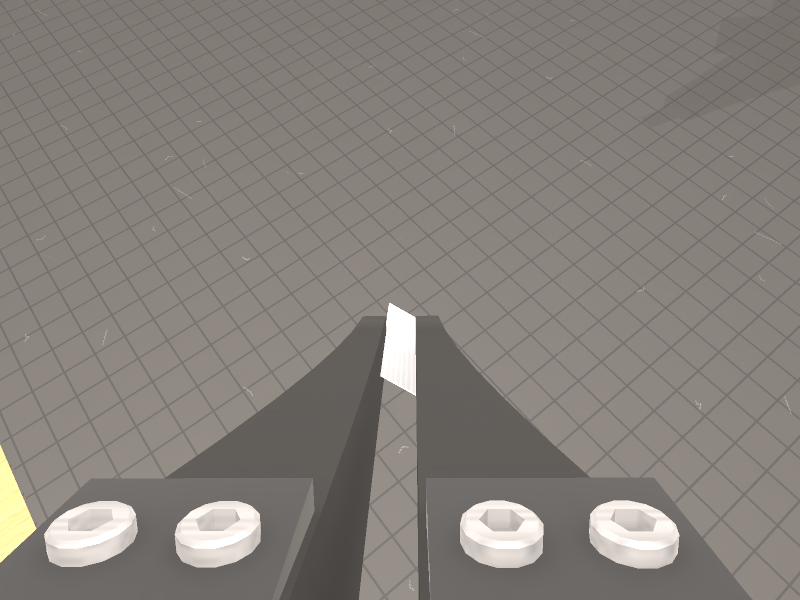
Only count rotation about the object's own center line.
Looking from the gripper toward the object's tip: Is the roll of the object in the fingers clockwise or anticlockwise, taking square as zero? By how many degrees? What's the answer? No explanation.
Clockwise, 31°
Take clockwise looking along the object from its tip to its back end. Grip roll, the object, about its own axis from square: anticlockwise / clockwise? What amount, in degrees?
Anticlockwise, 31°
